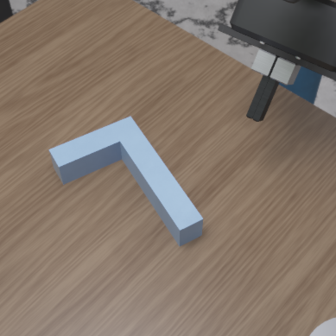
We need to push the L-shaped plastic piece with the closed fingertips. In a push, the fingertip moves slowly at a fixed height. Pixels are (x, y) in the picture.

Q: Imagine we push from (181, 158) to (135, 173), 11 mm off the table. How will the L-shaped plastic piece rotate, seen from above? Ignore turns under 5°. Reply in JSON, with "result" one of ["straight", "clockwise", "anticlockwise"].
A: {"result": "straight"}
